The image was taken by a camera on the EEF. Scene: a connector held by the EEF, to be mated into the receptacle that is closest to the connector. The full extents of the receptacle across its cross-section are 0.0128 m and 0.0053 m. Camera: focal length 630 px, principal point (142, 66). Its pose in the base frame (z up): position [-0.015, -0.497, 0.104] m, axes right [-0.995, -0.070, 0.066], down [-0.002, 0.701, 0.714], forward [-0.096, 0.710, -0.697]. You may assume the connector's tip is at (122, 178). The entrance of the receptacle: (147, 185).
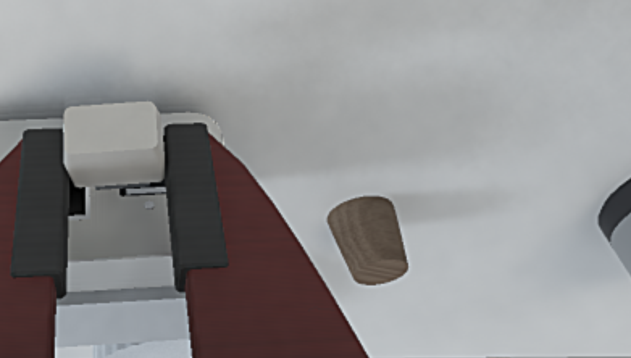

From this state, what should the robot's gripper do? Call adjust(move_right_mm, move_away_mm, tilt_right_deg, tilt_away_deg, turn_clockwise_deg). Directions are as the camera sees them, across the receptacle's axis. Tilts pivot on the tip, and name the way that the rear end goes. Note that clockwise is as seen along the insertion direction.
adjust(5.6, 0.3, 3, 17, -1)
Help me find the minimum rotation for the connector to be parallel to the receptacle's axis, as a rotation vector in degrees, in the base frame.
[17, 1, -4]
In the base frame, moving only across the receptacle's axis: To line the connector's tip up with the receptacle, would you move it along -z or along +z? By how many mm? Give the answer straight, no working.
0.0 mm
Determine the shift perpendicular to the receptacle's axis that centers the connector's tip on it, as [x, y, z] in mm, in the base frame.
[-5.6, -0.3, 0.0]
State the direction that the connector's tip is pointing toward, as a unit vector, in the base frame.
[-0.13, 0.95, -0.30]
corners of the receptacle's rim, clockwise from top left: (118, 176), (174, 173), (176, 193), (119, 196)
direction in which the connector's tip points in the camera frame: [0.04, 0.45, 0.89]
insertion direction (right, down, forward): [-0.01, 0.70, 0.71]
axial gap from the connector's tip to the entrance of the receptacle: 3.0 mm
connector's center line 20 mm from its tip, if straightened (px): (121, 121)
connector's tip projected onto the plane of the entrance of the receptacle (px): (122, 186)
